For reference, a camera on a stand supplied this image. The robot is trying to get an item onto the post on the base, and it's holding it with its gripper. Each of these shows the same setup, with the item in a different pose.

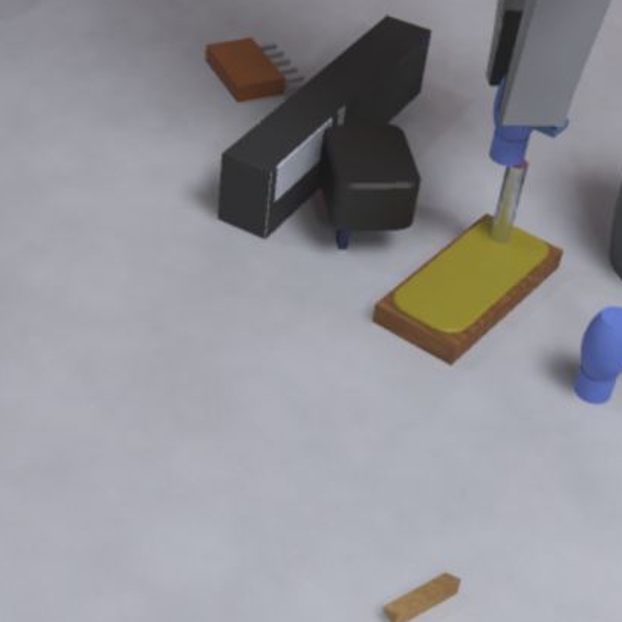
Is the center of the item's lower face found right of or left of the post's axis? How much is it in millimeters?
Left, 5 mm
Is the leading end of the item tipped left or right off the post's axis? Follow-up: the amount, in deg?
0°
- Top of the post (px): [518, 162]
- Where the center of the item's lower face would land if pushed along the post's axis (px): [505, 162]

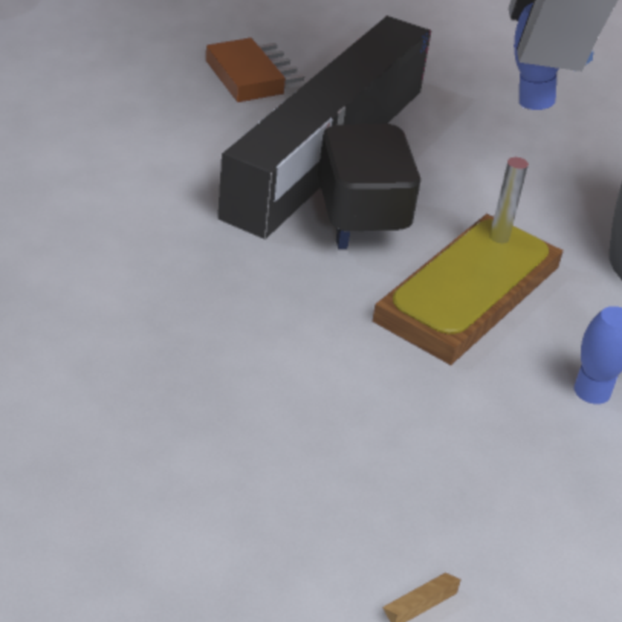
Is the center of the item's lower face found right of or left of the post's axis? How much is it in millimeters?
Right, 1 mm
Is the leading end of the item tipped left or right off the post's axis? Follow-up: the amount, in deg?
Right, 10°
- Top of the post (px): [518, 162]
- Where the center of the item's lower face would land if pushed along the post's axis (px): [521, 165]

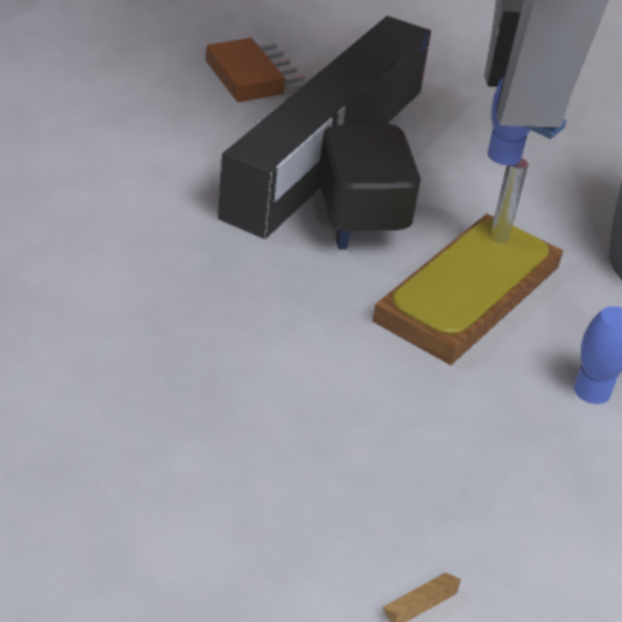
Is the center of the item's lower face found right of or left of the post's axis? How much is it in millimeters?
Left, 6 mm
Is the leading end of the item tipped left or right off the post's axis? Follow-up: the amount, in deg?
0°
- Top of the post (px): [518, 162]
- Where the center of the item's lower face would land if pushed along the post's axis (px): [504, 156]

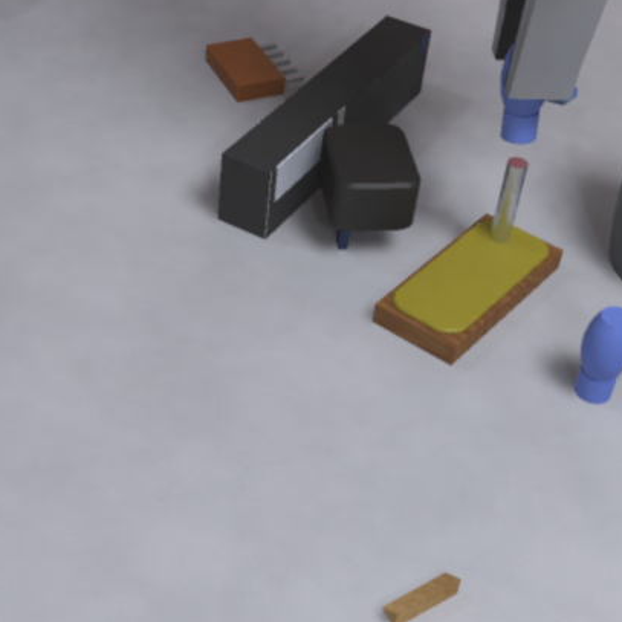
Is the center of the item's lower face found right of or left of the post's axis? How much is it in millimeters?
Left, 2 mm
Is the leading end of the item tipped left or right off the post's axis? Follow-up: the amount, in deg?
Right, 6°
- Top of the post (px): [518, 162]
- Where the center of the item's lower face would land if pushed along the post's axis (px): [511, 162]

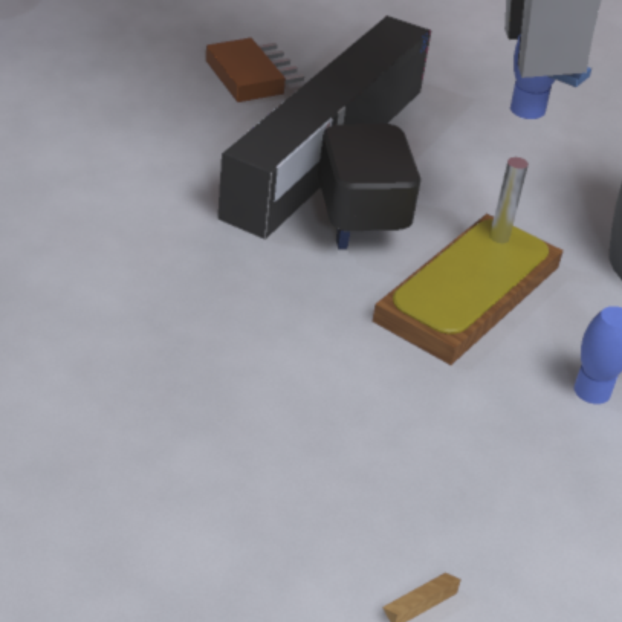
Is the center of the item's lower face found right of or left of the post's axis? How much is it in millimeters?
Left, 1 mm
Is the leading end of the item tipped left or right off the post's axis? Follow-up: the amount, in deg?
Right, 1°
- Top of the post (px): [518, 162]
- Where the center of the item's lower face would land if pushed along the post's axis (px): [515, 158]

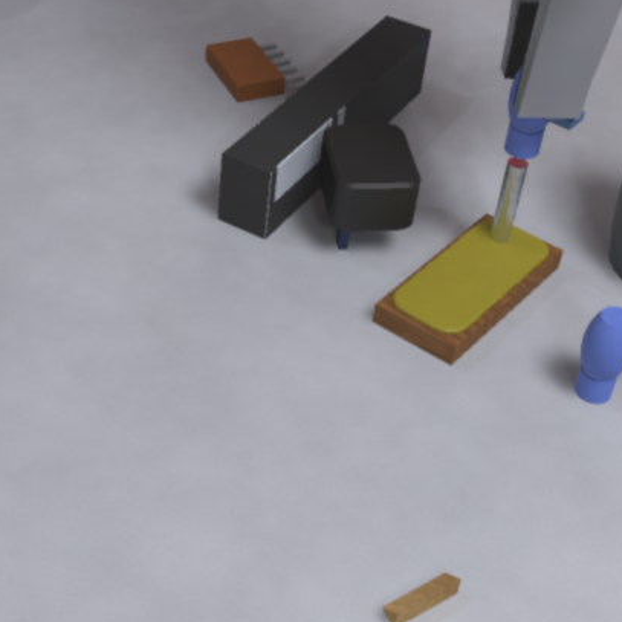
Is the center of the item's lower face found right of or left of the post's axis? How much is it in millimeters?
0 mm
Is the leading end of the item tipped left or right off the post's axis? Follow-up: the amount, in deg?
0°
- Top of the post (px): [518, 162]
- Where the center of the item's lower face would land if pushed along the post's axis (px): [518, 162]

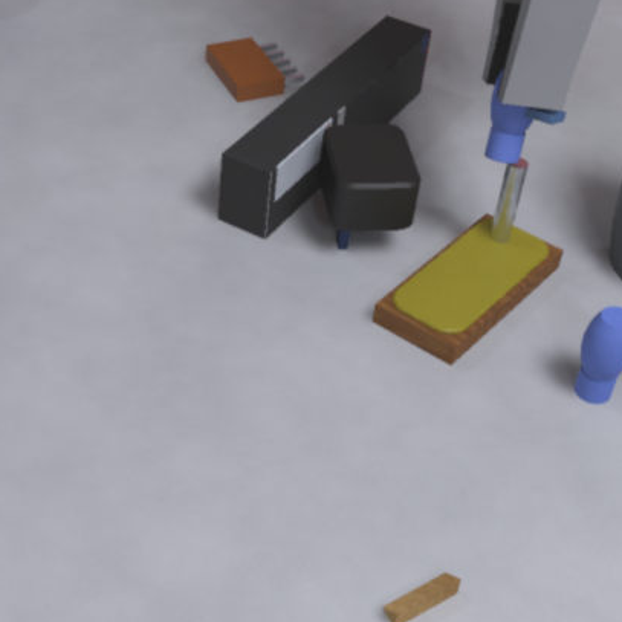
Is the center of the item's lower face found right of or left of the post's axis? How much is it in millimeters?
Left, 6 mm
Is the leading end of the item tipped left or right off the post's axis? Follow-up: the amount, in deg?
0°
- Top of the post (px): [518, 162]
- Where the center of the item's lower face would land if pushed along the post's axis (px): [500, 162]

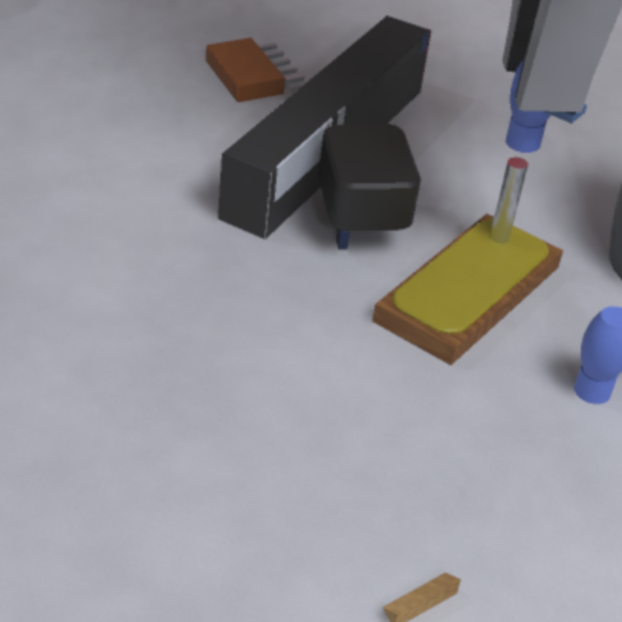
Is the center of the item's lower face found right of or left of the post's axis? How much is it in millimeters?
0 mm
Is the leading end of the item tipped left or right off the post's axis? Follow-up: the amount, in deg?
0°
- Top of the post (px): [518, 162]
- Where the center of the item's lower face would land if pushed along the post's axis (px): [518, 162]
